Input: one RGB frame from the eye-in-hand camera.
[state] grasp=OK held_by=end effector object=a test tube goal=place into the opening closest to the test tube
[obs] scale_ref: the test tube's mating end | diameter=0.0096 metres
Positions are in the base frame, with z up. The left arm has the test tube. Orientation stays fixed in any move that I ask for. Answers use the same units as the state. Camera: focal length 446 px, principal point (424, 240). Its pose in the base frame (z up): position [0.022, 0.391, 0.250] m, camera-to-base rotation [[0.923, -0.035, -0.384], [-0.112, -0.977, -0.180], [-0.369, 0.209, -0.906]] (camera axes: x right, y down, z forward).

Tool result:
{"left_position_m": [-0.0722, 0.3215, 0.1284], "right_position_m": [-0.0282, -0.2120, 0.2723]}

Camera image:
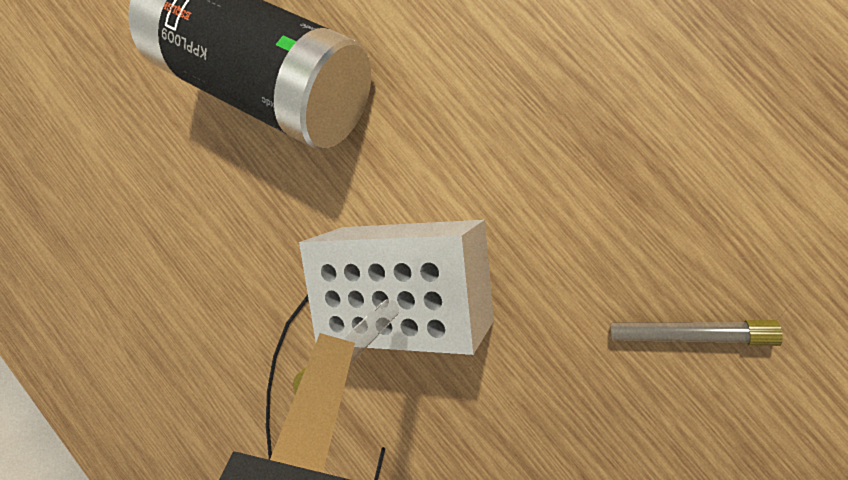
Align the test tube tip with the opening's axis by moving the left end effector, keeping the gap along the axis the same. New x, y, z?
[-0.0744, 0.3178, 0.1284]
